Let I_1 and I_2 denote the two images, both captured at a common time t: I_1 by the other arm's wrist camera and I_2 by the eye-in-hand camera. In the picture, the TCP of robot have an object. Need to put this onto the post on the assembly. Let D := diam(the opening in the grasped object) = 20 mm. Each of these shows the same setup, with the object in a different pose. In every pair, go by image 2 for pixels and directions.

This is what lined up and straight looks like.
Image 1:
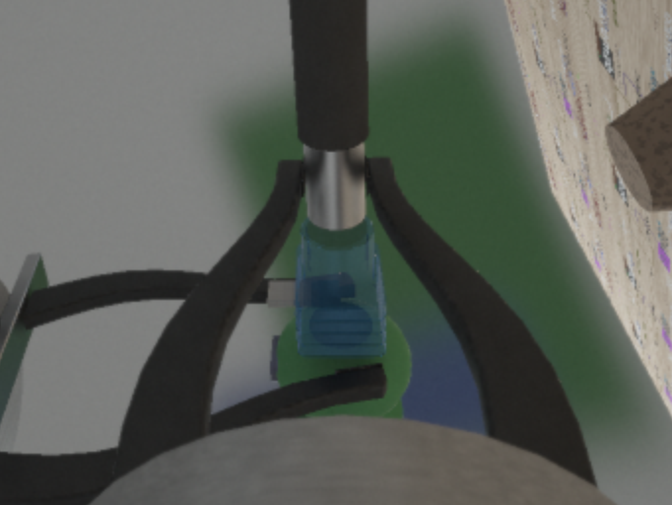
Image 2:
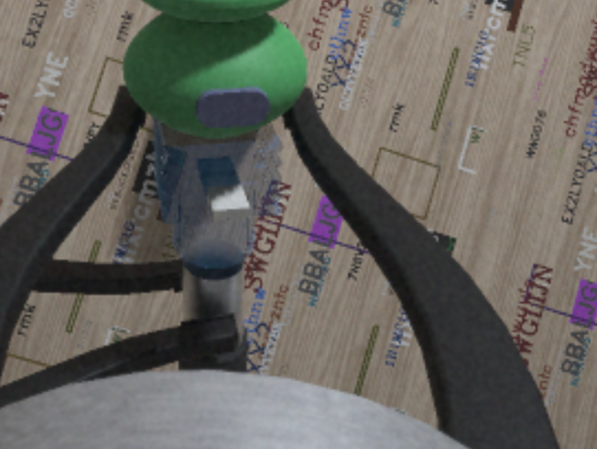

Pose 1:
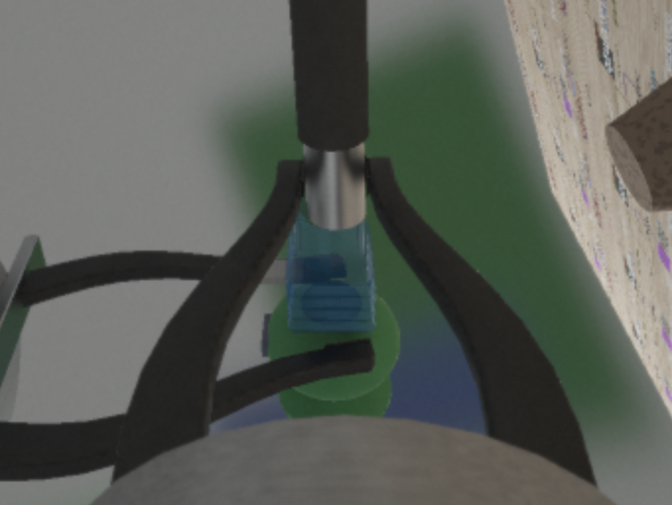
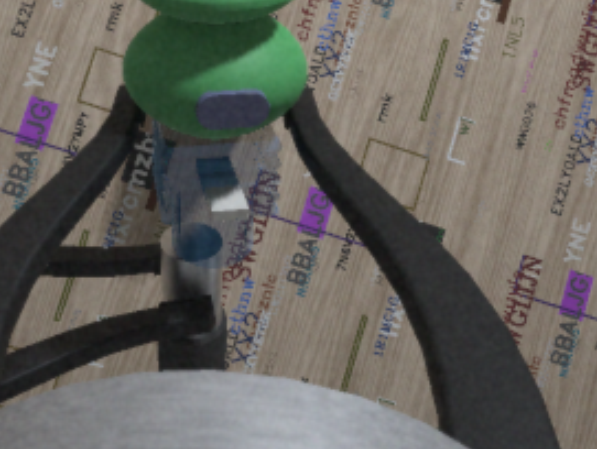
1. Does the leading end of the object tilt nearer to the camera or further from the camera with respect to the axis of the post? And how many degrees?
1° further
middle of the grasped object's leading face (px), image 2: [211, 241]

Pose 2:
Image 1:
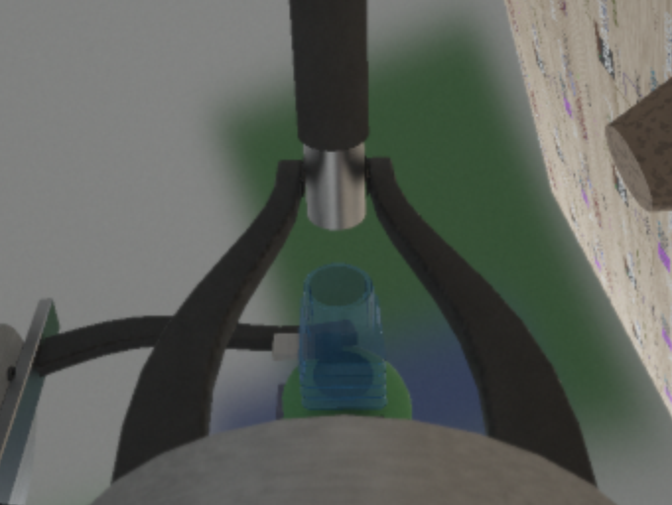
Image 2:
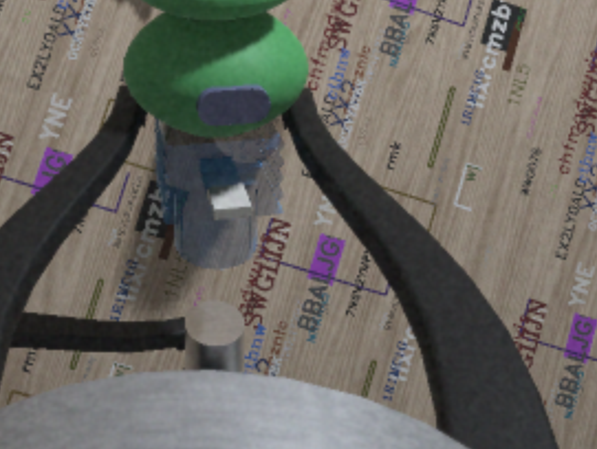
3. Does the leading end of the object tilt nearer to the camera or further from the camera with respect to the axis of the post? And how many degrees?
1° nearer
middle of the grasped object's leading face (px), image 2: [215, 243]
